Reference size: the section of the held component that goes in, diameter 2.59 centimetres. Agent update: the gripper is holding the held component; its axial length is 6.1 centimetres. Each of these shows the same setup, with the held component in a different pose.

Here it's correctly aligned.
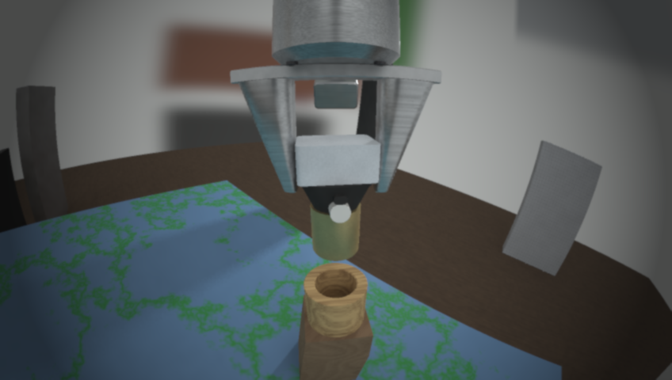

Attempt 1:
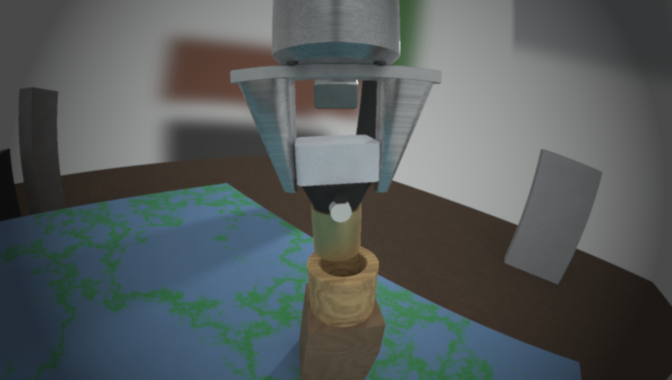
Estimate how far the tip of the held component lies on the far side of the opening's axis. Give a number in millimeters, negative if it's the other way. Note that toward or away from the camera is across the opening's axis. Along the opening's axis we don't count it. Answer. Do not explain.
3.6
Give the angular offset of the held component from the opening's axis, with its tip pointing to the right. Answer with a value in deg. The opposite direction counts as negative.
1
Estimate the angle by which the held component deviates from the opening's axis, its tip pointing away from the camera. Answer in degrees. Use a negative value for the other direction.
2

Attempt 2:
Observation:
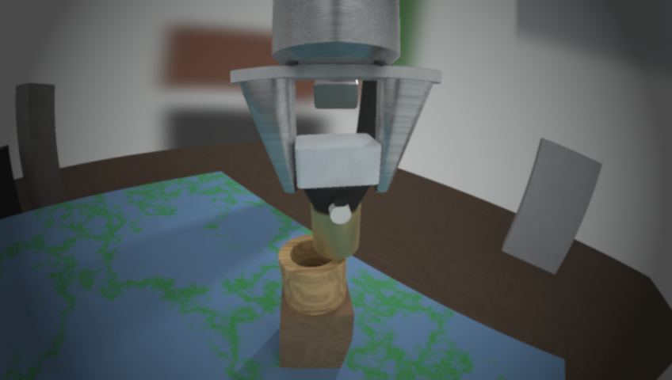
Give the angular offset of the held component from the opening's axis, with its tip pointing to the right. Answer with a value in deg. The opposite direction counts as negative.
0
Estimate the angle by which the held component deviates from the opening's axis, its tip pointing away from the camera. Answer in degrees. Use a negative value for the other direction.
3

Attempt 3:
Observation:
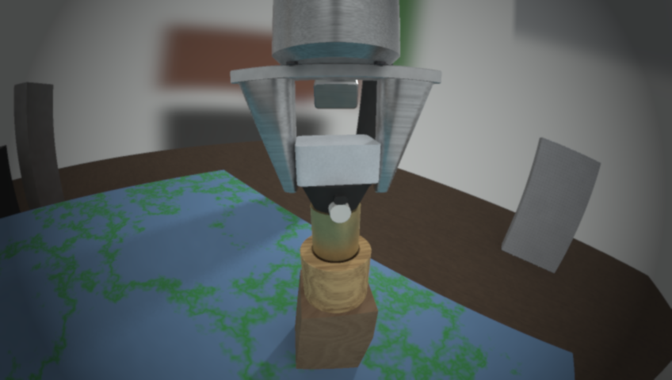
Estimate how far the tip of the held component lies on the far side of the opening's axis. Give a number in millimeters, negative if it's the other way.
0.1
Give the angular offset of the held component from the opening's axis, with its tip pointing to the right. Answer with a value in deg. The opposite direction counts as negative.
0
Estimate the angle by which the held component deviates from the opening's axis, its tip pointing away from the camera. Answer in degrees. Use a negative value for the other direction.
0

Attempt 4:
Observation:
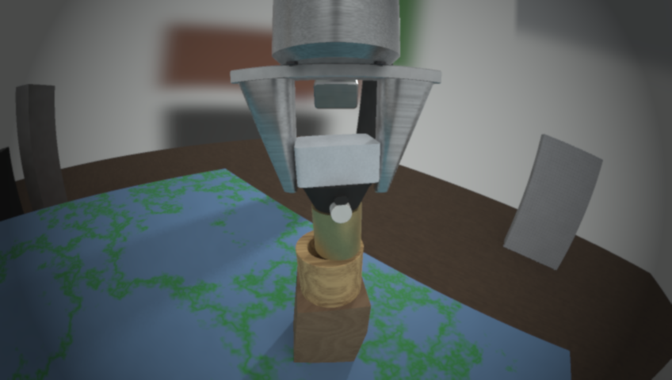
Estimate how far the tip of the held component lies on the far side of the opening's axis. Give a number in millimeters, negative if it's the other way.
-5.3
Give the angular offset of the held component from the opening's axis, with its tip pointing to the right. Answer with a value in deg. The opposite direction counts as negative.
1
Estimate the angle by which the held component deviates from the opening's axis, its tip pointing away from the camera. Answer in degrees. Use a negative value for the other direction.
0

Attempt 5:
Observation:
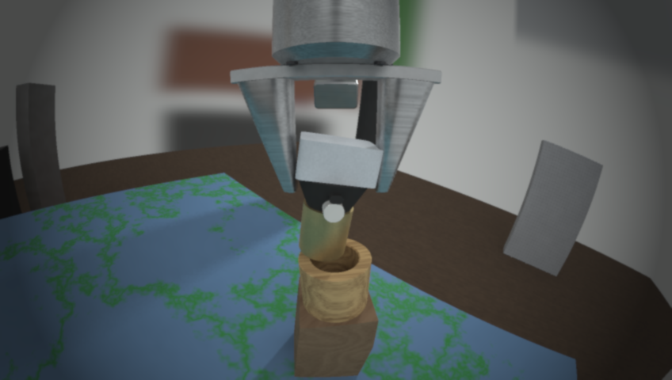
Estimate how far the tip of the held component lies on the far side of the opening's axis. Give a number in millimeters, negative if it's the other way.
4.8
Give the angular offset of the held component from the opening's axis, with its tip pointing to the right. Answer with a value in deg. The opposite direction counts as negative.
-9
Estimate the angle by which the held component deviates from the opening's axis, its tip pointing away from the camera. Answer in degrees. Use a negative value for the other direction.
-1
